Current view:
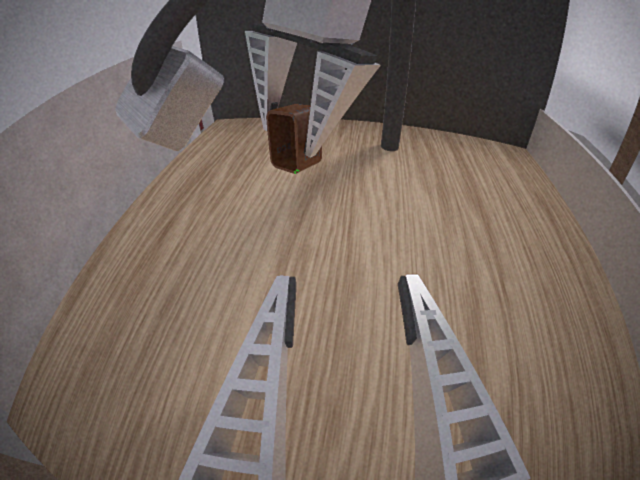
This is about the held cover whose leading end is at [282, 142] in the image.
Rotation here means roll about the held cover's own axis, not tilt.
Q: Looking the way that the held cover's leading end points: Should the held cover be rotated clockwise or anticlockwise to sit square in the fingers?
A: Anticlockwise
